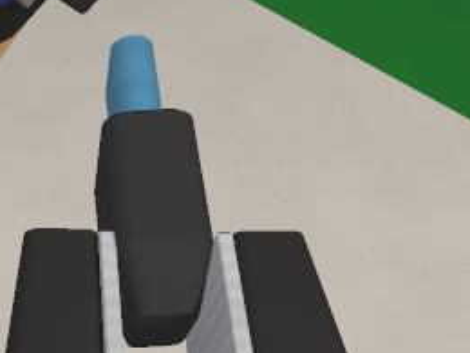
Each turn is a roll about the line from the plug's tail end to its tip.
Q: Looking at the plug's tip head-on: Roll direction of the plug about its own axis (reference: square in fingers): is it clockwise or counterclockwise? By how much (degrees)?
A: clockwise, 2.8°
